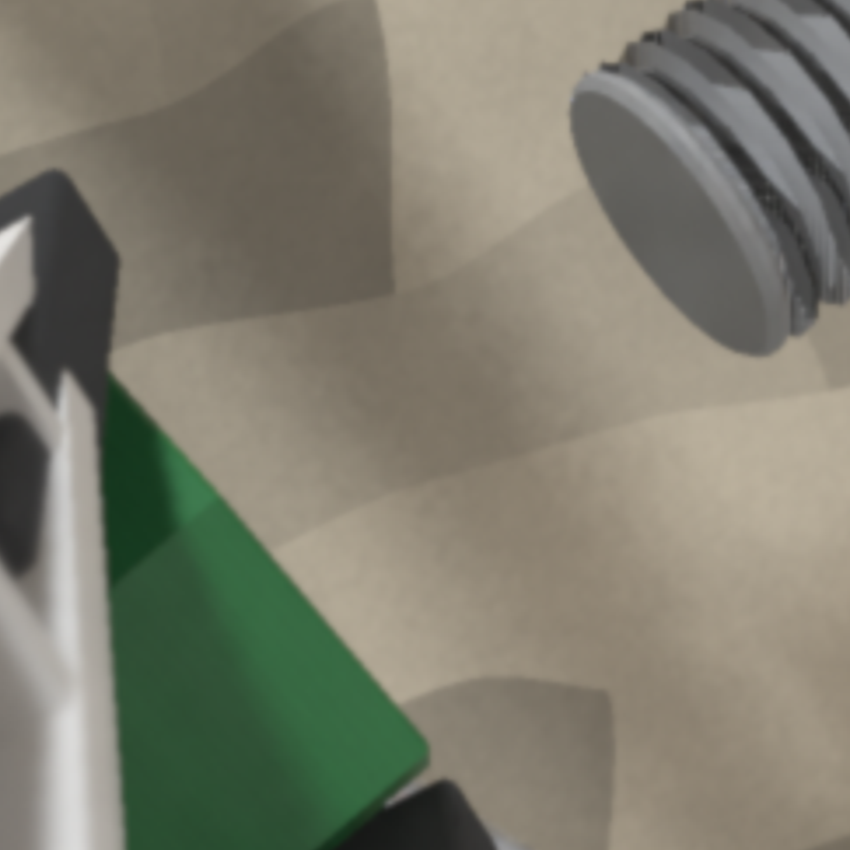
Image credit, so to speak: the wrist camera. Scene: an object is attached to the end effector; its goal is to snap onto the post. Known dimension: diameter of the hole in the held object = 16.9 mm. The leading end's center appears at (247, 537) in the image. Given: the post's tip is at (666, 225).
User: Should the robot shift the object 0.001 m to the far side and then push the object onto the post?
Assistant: Not yet. Tilt the object's rear end 5° toward the top of the picture and 6° to the near side, pivoting on its leading end. Then make that move, and push it straight on.
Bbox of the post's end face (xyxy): [569, 90, 767, 354]
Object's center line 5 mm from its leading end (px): (162, 610)
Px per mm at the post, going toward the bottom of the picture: 21.8
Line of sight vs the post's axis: 72°
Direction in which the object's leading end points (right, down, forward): [0.76, -0.65, 0.00]
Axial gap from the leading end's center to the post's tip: 0.024 m
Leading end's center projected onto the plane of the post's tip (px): (674, 227)
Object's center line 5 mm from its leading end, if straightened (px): (156, 603)
